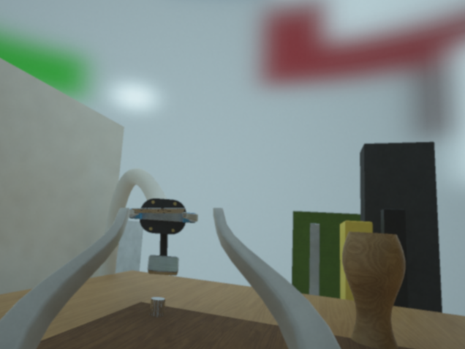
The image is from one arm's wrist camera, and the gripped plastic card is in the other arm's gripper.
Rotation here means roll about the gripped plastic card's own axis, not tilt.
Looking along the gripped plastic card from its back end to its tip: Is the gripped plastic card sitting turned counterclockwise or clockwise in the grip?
clockwise
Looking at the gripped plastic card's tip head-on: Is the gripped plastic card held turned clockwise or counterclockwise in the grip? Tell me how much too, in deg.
counterclockwise, 4°
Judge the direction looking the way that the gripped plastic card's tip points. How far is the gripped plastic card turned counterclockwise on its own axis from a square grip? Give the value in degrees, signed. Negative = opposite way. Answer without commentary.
-4
